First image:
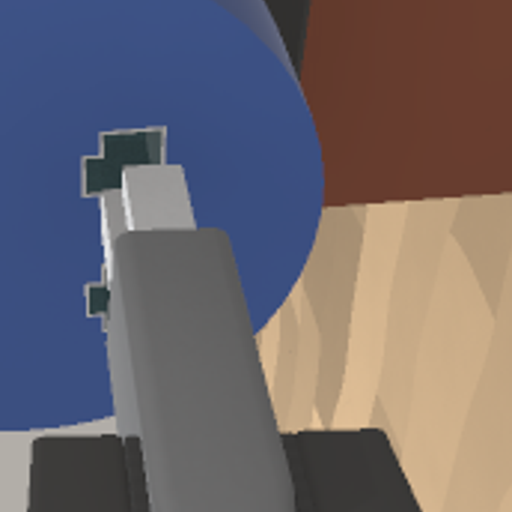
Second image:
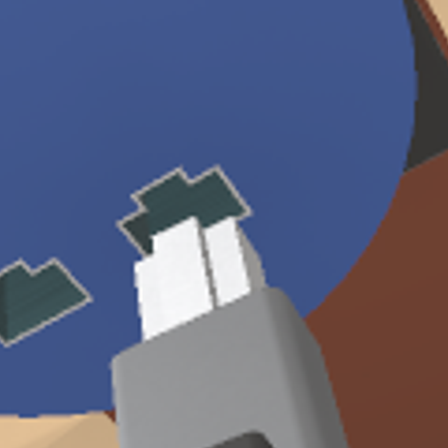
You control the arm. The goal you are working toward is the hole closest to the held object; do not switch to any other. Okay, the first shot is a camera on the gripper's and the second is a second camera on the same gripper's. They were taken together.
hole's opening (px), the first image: (132, 173)
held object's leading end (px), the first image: (148, 203)
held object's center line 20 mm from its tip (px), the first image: (170, 324)
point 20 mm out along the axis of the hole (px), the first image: (151, 285)
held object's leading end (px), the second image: (196, 259)
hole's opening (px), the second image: (183, 218)
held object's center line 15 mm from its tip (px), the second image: (214, 355)
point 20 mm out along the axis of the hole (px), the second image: (206, 340)
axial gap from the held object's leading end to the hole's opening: 6.1 mm
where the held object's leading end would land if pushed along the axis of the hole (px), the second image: (189, 224)
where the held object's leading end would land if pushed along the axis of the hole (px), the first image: (142, 172)

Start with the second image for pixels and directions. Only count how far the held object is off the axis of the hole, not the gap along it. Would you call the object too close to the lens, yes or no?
No

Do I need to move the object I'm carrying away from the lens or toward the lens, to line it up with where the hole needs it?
I need to move it toward the lens.

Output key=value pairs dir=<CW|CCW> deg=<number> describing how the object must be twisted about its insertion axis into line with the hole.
dir=CCW deg=3.4

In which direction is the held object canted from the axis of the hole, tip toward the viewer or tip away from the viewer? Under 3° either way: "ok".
ok
